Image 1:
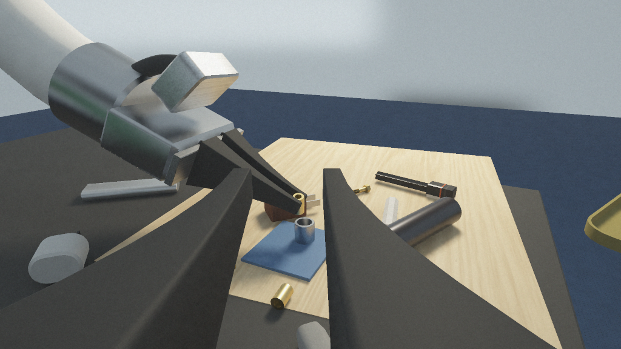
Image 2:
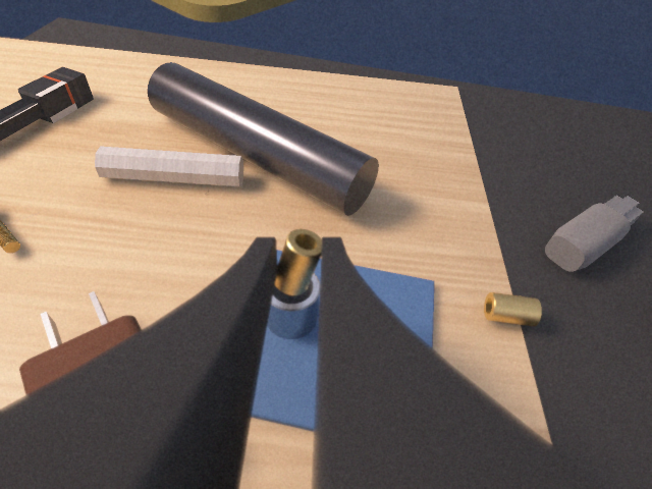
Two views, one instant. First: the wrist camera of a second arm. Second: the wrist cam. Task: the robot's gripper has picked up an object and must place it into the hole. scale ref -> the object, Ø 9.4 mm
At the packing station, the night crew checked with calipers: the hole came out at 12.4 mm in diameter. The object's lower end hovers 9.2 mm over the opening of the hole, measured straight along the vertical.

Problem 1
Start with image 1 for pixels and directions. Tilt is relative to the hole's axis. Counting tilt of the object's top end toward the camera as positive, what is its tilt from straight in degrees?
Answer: 14°
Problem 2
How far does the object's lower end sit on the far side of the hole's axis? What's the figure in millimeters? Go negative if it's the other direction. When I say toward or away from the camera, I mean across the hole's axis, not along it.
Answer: 1.4
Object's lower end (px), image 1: (298, 211)
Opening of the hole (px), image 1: (304, 221)
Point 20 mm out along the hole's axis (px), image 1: (304, 199)
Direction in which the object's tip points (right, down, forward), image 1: [-0.01, 0.82, 0.58]
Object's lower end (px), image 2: (291, 281)
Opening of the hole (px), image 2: (291, 286)
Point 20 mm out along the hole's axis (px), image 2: (292, 239)
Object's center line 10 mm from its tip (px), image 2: (300, 255)
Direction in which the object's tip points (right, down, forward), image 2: [-0.29, 0.69, 0.66]
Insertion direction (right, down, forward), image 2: [-0.07, 0.66, 0.75]
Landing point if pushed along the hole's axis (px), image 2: (290, 300)
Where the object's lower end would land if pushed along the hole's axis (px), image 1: (298, 221)
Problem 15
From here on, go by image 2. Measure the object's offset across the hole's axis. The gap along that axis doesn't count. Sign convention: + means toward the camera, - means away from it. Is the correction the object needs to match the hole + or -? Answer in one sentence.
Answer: The correction is -.
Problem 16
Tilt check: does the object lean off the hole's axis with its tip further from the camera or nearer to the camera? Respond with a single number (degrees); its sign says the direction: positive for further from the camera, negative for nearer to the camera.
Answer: -4
